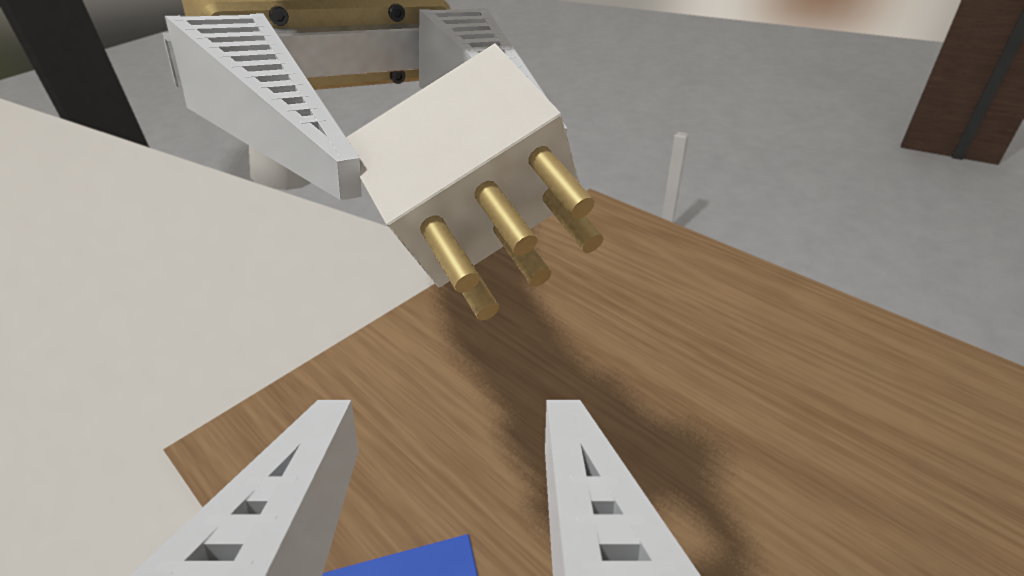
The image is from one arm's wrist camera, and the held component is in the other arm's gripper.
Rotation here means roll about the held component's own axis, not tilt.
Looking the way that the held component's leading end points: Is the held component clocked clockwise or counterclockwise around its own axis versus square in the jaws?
Clockwise
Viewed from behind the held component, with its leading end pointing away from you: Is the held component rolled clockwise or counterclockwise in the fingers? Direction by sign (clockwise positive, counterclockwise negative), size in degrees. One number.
30
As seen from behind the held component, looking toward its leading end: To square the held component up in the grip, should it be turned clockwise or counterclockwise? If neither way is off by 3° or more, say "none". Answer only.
Counterclockwise
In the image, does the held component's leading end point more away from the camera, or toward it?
Toward
